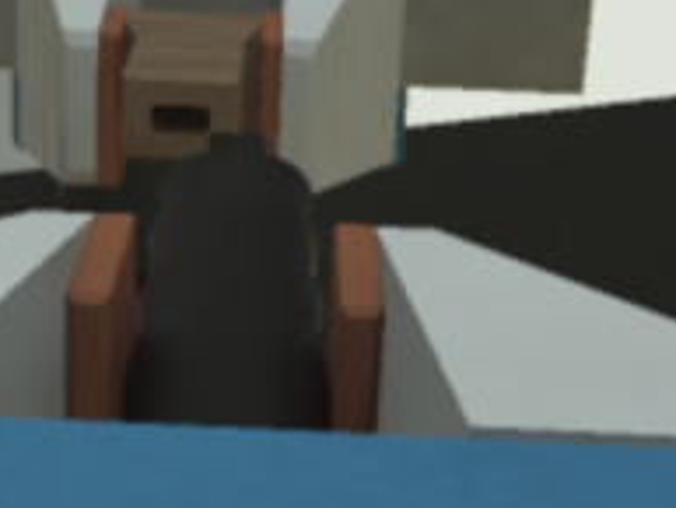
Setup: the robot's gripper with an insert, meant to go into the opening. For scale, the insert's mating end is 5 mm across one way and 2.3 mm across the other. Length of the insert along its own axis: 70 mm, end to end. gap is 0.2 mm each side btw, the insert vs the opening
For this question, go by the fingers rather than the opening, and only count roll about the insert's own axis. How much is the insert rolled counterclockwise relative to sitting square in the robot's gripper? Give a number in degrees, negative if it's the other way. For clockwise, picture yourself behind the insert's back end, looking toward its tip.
0.0

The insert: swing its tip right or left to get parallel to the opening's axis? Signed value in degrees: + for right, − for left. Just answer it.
0.9

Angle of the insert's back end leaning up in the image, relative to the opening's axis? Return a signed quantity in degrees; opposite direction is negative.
-0.7

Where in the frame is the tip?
(237, 141)

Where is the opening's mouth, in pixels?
(179, 119)

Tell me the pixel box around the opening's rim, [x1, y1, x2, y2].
[149, 103, 210, 135]

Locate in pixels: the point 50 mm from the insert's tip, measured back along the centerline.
(227, 372)

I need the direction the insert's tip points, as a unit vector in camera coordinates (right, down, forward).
[-0.01, -0.35, 0.94]

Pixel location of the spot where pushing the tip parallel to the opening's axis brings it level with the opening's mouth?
(239, 123)

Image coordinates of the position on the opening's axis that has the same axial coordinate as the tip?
(175, 137)

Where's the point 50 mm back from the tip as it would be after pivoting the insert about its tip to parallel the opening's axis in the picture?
(214, 363)
